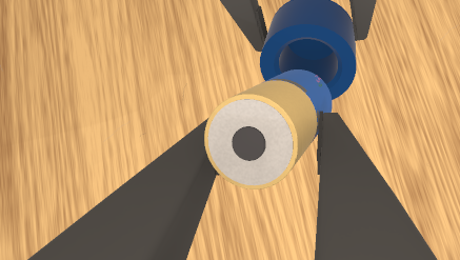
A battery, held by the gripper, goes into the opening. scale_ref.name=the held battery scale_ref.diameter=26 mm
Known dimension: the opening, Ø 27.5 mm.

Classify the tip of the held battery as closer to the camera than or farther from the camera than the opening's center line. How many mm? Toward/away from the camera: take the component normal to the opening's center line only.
5.3 mm closer
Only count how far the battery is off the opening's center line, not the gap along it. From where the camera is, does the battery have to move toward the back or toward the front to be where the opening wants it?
back
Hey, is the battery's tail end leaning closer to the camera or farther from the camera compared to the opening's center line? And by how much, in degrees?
25° closer
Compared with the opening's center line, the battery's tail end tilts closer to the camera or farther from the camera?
closer
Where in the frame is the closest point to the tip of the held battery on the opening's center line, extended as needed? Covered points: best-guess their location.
(301, 113)
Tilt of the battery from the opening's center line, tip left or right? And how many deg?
13° right
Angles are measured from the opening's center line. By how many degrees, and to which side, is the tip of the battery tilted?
13° to the right
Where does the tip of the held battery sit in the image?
(299, 102)
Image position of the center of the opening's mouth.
(308, 67)
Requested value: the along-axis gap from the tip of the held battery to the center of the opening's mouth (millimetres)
32.9
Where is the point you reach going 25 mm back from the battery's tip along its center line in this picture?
(279, 119)
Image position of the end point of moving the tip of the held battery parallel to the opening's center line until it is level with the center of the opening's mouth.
(306, 57)
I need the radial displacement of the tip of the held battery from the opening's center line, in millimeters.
5.5
